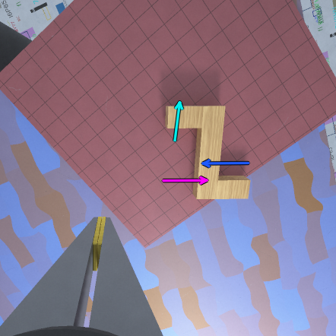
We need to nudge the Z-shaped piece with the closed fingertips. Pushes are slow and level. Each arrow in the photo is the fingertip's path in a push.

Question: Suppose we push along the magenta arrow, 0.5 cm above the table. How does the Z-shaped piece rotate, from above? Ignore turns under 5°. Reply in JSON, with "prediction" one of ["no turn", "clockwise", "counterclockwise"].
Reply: {"prediction": "counterclockwise"}
